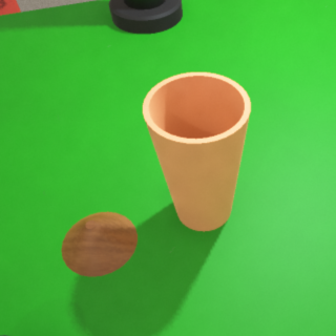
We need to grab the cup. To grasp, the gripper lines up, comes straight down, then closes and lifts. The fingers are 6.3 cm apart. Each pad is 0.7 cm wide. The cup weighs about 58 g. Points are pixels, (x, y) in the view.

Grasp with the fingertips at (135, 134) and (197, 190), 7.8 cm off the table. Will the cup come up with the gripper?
No
